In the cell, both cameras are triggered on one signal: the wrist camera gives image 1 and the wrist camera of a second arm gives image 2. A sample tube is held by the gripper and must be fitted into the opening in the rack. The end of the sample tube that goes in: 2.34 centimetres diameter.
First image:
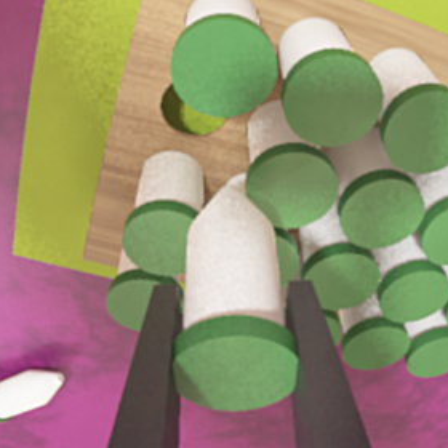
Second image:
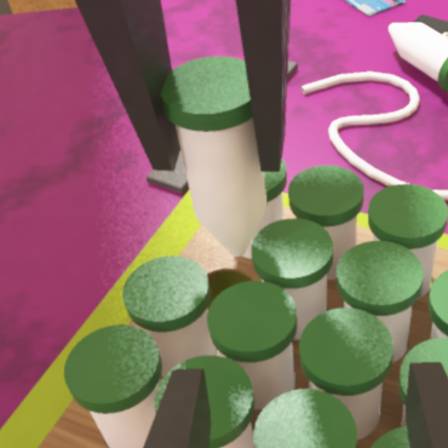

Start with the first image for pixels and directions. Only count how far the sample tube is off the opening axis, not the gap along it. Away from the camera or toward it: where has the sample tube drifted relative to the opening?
Away from it
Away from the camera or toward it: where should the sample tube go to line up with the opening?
Toward it
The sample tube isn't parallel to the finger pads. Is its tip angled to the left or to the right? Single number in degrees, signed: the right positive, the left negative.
0
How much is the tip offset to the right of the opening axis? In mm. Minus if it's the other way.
11.5
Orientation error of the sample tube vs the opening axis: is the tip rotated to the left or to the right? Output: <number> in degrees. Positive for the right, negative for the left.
0
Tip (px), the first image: (229, 192)
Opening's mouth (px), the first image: (195, 107)
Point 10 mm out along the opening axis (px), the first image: (194, 121)
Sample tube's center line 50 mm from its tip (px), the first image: (233, 320)
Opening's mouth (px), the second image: (224, 291)
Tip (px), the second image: (237, 250)
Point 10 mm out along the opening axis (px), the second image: (220, 274)
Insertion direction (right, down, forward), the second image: [0.05, 0.68, 0.73]
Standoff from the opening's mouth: 35.2 mm
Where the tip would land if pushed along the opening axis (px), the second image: (248, 313)
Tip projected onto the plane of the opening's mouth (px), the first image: (227, 133)
